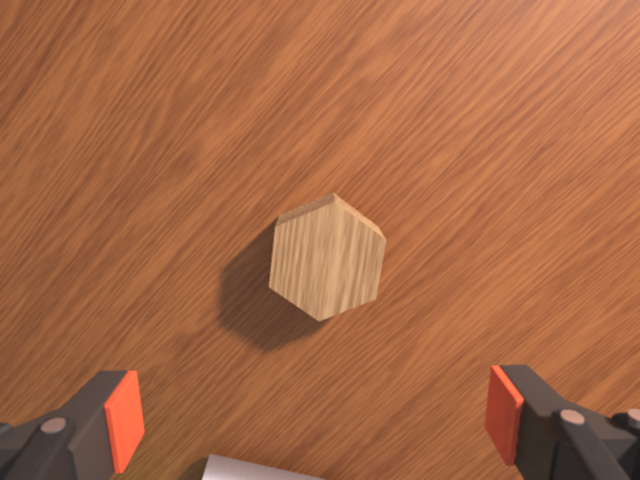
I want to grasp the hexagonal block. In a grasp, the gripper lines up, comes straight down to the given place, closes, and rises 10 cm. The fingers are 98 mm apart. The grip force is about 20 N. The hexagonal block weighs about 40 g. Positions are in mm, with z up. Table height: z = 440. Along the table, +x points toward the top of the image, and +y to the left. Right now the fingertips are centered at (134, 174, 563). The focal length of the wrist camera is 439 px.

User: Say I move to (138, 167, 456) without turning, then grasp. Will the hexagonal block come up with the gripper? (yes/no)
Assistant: yes

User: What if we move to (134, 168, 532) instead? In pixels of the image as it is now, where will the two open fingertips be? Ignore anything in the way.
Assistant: (190, 346) and (468, 342)

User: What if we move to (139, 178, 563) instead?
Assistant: (125, 385) and (475, 380)
